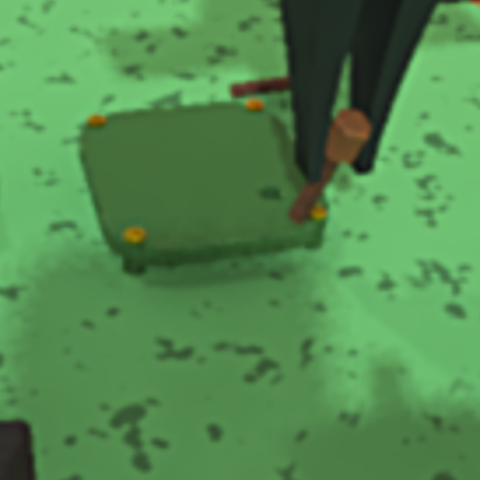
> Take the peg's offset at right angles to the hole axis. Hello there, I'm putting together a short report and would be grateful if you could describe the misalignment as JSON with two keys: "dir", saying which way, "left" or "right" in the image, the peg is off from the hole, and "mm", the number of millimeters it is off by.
{"dir": "right", "mm": 6.3}
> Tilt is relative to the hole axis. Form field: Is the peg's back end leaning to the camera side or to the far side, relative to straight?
The back end leans 10° to the camera side.
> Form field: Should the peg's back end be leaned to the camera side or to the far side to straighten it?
The back end should be leaned 10° to the far side.
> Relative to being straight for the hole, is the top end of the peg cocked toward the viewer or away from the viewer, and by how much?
Toward the viewer, 10°
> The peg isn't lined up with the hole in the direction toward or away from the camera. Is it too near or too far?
Too near
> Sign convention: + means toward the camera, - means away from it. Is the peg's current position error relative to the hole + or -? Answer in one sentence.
The error is +.
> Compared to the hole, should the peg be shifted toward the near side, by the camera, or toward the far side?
Toward the far side, 11.5 mm.
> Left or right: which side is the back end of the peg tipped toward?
Right
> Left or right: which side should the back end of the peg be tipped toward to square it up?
Left
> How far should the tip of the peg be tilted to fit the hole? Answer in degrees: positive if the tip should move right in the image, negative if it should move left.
+19°
